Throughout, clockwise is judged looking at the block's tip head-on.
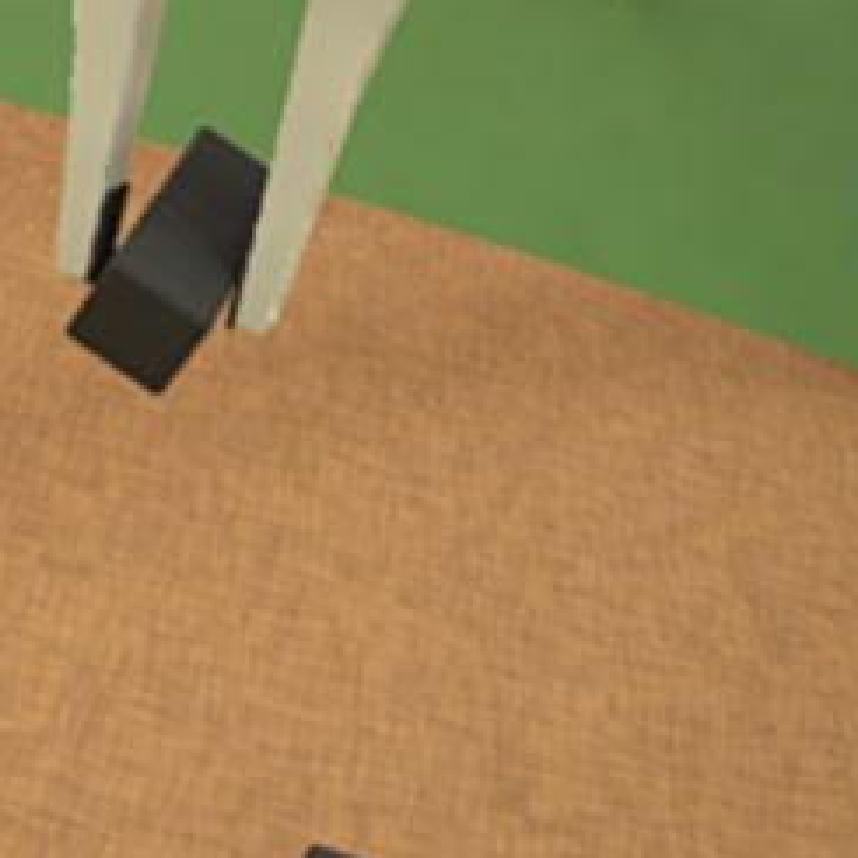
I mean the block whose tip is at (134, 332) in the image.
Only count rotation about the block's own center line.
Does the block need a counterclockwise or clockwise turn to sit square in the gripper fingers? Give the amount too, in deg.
Counterclockwise, 21.6 deg
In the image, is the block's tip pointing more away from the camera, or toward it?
Toward
